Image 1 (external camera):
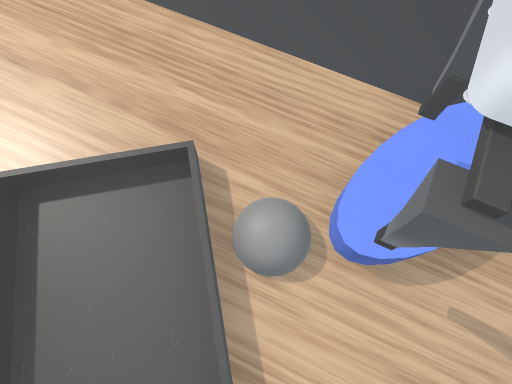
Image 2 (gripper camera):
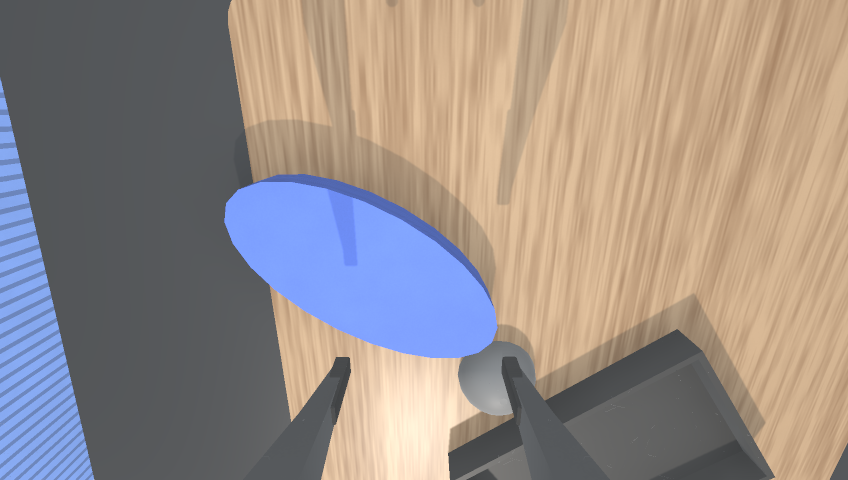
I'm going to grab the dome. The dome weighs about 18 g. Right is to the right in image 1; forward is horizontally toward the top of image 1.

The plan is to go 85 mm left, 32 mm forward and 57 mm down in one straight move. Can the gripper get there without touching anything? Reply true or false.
false
